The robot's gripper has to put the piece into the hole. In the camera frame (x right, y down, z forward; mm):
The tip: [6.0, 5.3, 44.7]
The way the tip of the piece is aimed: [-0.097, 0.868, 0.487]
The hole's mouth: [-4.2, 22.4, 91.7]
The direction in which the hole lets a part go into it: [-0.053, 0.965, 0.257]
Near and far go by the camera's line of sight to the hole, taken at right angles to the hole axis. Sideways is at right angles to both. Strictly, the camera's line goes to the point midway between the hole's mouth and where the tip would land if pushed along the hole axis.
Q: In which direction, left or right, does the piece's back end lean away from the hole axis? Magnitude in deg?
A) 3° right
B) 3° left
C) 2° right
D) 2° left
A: A
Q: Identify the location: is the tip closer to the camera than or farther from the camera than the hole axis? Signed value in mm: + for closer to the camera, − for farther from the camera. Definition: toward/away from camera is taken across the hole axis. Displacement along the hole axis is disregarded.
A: 40.6
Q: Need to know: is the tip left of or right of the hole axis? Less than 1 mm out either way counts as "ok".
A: right
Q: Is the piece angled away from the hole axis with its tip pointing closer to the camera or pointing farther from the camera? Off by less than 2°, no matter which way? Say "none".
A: farther
